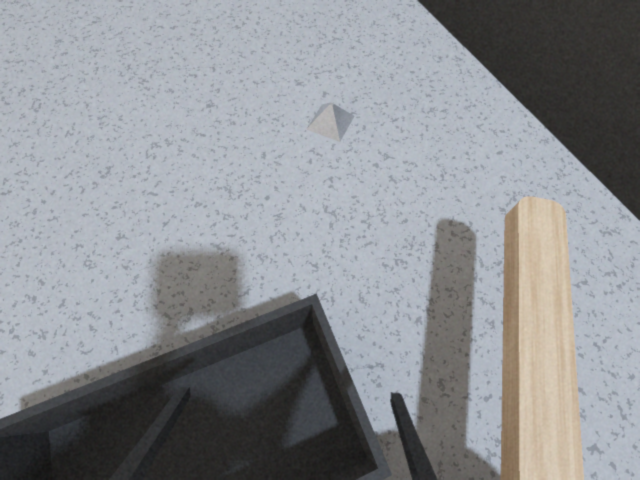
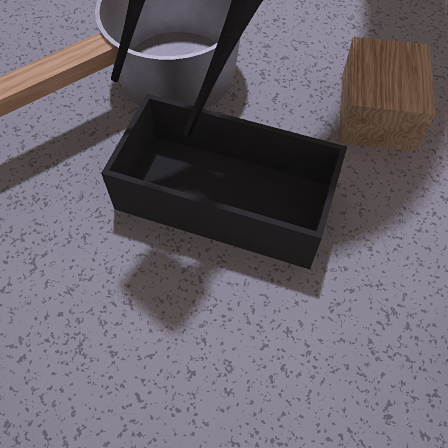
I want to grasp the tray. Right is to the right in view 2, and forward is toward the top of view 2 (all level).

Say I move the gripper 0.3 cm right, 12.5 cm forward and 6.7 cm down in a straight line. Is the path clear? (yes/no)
no
